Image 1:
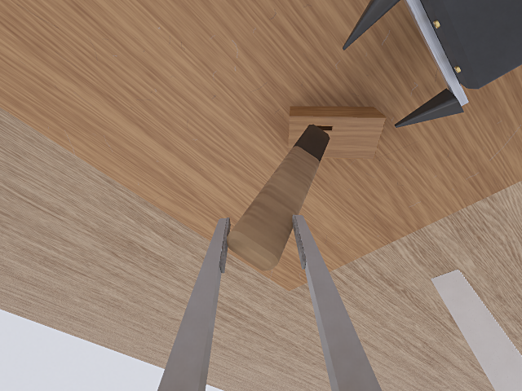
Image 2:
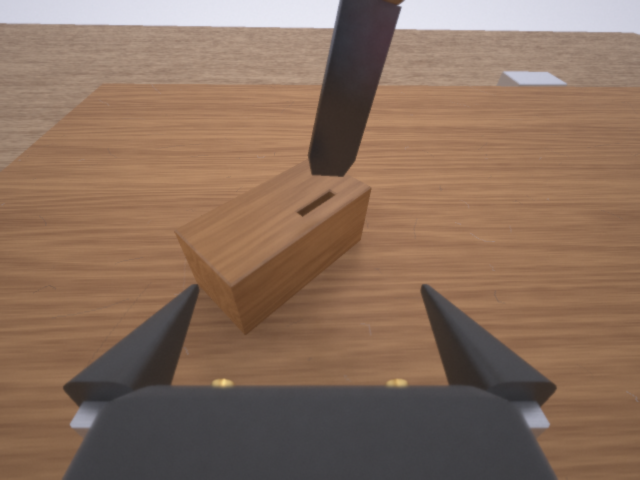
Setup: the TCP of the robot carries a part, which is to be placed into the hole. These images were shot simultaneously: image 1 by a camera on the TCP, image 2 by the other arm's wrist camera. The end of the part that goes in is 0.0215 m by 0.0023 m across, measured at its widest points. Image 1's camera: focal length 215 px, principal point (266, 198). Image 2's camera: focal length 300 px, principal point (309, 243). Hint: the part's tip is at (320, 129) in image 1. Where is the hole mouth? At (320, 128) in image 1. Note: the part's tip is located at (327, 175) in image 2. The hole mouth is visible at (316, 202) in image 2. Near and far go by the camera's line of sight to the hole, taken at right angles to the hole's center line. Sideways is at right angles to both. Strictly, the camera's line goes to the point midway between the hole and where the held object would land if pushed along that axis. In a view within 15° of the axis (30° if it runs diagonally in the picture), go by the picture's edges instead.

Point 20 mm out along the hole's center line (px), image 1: (322, 135)
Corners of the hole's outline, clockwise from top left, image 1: (307, 126), (332, 126), (332, 130), (307, 130)
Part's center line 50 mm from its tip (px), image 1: (308, 151)
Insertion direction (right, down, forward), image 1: [0.10, -0.58, 0.81]
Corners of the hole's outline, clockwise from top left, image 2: (296, 211), (329, 190), (335, 193), (302, 215)
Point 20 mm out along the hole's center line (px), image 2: (318, 166)
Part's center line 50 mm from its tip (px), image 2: (361, 41)
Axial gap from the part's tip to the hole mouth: 16.5 mm
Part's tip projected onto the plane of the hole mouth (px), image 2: (325, 204)
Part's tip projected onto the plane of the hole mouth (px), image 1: (318, 124)
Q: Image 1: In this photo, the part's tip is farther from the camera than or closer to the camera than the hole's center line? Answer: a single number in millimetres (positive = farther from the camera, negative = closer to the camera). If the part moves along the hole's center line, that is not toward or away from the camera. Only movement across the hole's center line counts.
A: -4.5
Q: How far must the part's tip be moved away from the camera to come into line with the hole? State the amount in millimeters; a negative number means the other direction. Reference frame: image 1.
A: +4.5
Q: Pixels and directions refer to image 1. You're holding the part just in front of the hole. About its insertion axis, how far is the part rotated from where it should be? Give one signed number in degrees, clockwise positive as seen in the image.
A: +28°
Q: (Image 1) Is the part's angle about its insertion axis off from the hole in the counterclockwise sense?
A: No.
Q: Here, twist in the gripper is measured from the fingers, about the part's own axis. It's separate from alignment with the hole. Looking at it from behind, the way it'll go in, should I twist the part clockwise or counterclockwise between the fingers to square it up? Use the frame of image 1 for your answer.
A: counterclockwise
